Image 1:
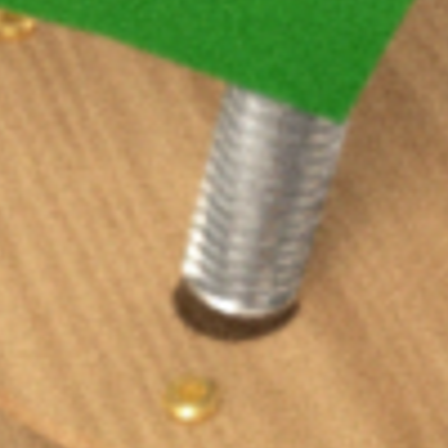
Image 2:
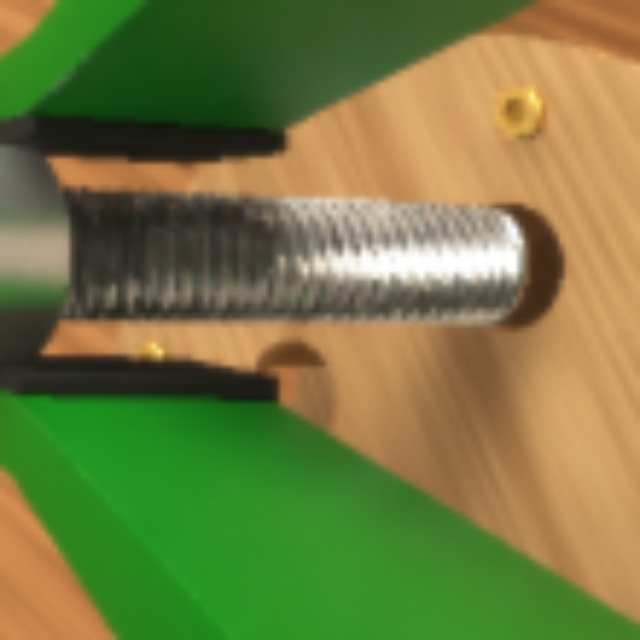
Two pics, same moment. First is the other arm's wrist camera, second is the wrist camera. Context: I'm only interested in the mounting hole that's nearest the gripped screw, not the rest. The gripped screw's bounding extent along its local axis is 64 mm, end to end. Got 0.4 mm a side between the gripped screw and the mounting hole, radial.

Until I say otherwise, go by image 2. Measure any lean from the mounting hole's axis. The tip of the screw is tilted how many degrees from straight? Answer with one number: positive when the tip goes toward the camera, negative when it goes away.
+13.1°
